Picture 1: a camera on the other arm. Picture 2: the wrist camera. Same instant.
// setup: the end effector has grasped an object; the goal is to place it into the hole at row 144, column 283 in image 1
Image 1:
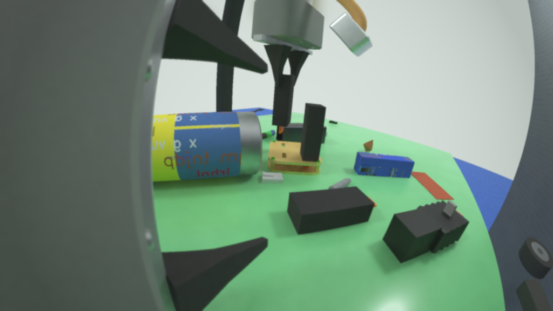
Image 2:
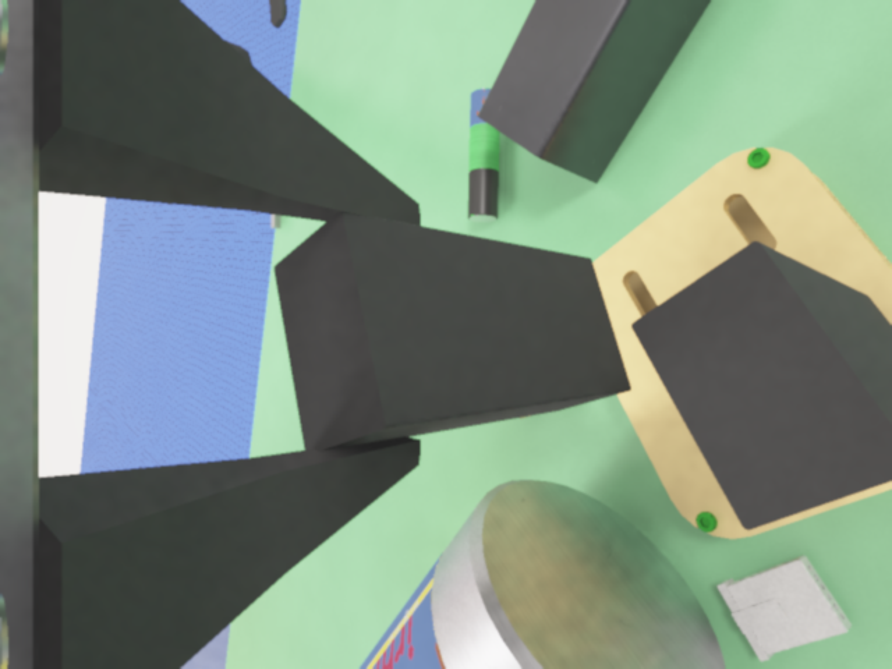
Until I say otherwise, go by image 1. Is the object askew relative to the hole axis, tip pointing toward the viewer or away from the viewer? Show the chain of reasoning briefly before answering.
If it were straight, the object would be seen about 76° from end-on
It's seen about 72° from end-on
Its back end leans 76 - 72 = 4° toward the viewer, so its tip points away from the viewer
So: Away
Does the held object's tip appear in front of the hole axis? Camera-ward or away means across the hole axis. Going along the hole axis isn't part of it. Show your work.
Image 1: tip at (280, 132), hole at (283, 144)
Image 2: tip at (600, 336), hole at (642, 298)
Let g be the gap along the axis, d the offset away from image 1's camera, and s the offset to the right in image 1
s ≈ -4.6 mm
In image 1 it looks 15.9 mm out along the axis: 0.95 g + 0.3 d = 15.9
In image 2 it looks 9.9 mm across the axis (down is positive): -0.74 d - 0.68 s = 9.9
Solving: g = 19.6 mm, d = -9.2 mm
So: Yes
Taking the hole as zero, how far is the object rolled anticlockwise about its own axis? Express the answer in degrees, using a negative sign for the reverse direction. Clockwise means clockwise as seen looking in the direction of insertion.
-13
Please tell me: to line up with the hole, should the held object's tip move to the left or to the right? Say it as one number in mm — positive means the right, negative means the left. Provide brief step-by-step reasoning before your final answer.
Tip at (280, 132), hole at (283, 144)
Gap along the axis ≈ 19.6 mm
Pushed straight in, it lands at (279, 146)
Its miss has a component of 3.5 px to the left
Scale that way ≈ 0.76 px/mm
Offset = 3.5 / 0.76 = 4.6 mm
So: 4.6
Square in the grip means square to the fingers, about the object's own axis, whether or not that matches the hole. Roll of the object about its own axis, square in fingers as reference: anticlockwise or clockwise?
Anticlockwise
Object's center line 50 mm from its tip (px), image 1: (284, 92)
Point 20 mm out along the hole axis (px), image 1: (284, 130)
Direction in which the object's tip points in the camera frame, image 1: [-0.07, 0.91, 0.42]
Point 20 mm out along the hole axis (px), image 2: (598, 290)
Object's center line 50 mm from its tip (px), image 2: (441, 336)
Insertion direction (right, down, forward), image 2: [0.73, 0.05, 0.69]
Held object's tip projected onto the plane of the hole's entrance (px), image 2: (642, 340)
